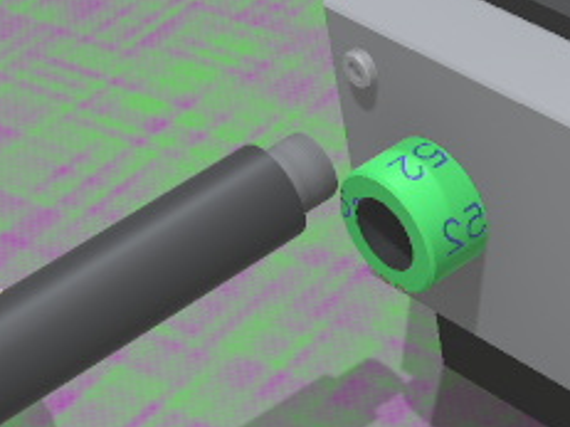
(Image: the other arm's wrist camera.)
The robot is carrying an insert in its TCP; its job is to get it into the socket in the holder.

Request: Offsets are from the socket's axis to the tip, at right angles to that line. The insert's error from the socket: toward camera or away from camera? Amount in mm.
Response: Away from camera, 3 mm.
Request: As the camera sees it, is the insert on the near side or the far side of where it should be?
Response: the far side
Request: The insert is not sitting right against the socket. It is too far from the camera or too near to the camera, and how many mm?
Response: Too far from the camera, by 3 mm.
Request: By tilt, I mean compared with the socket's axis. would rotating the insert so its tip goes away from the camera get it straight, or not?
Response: yes
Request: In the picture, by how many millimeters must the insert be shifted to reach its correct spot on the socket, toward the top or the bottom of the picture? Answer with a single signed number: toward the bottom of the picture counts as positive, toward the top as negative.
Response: +10 mm
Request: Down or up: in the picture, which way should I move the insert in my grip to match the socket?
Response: down
